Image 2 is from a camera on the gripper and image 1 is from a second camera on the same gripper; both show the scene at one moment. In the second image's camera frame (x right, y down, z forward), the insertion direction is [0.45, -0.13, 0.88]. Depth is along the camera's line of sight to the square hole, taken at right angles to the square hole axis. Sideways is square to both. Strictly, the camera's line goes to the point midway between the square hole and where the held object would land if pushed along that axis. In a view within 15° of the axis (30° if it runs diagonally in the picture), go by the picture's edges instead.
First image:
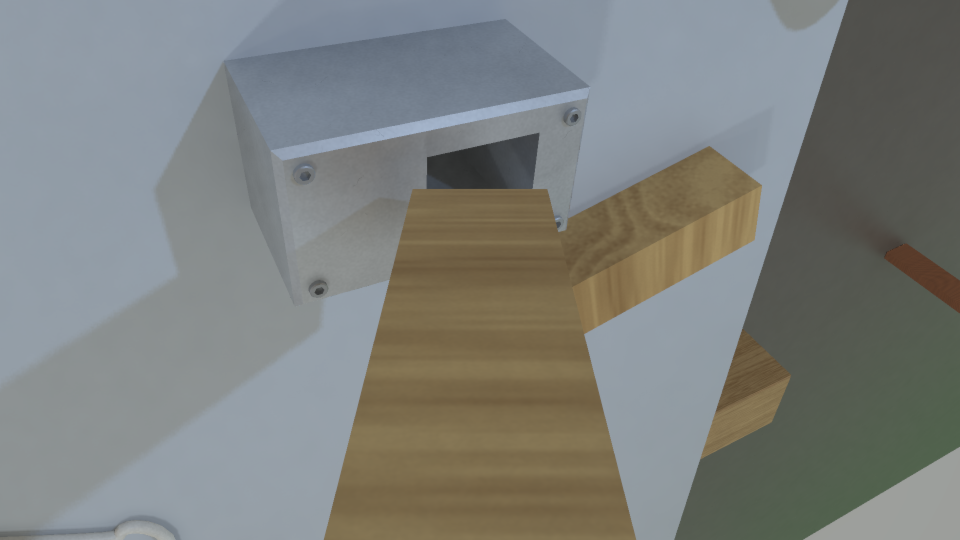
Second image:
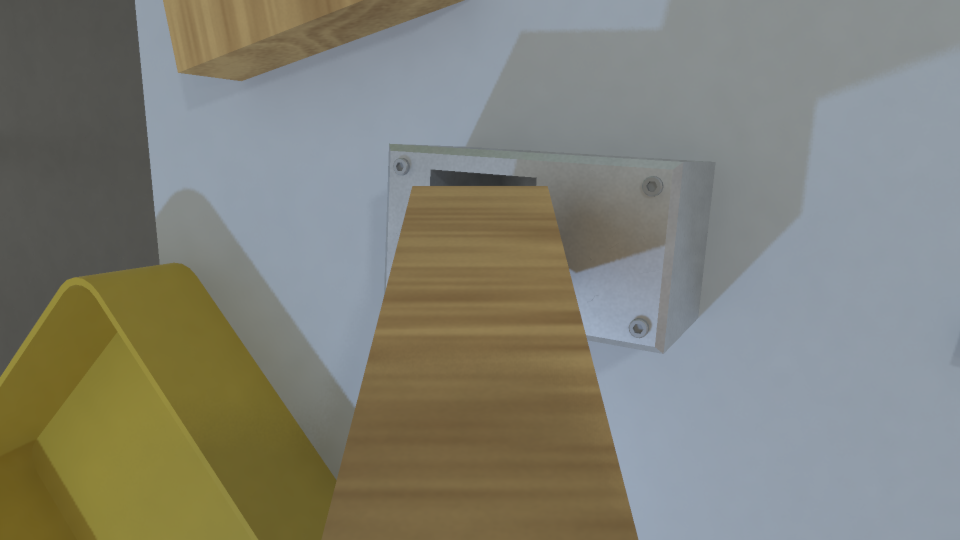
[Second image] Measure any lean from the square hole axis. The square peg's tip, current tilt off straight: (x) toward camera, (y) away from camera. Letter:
y

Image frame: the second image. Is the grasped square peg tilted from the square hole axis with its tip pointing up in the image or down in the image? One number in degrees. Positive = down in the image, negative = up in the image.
-23

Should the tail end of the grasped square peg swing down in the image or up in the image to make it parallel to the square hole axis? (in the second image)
up

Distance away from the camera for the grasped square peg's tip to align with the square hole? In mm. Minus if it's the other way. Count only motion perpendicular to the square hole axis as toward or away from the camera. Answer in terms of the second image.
9.3

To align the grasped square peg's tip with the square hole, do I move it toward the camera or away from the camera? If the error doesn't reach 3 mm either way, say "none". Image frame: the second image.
away

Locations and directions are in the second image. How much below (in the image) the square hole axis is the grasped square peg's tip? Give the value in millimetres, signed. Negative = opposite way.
3.5

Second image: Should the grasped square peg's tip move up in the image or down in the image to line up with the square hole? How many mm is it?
3.5 mm up

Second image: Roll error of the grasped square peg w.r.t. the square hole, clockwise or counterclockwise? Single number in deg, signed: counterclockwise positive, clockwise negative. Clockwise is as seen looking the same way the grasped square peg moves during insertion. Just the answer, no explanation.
-1

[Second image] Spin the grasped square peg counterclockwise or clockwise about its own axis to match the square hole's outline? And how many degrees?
1 degree counterclockwise
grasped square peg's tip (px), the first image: [479, 250]
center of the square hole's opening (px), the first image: [481, 196]
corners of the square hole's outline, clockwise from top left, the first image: [426, 157], [539, 132], [527, 229], [426, 257]
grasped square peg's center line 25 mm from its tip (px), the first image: [479, 306]
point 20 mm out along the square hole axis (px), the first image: [522, 245]
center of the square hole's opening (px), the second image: [478, 232]
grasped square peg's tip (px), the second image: [480, 247]
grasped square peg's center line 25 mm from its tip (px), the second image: [480, 302]
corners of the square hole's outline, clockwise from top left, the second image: [430, 169], [536, 177], [528, 298], [425, 281]
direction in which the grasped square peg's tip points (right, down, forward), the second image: [0.00, -0.43, 0.90]
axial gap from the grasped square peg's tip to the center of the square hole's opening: 18.7 mm
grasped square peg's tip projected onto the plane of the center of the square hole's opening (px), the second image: [515, 239]
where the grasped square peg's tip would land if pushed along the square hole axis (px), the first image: [443, 203]
